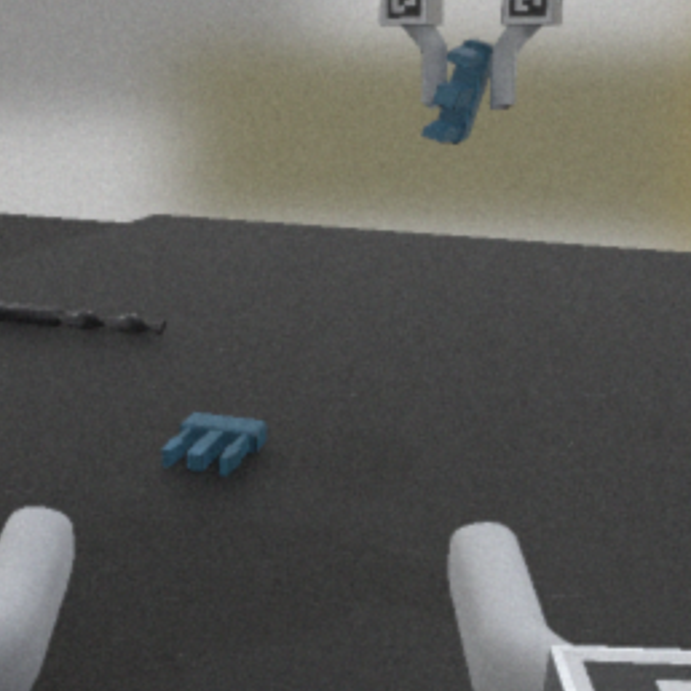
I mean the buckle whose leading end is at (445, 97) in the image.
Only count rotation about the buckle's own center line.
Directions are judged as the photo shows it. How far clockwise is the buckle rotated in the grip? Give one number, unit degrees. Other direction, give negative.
17
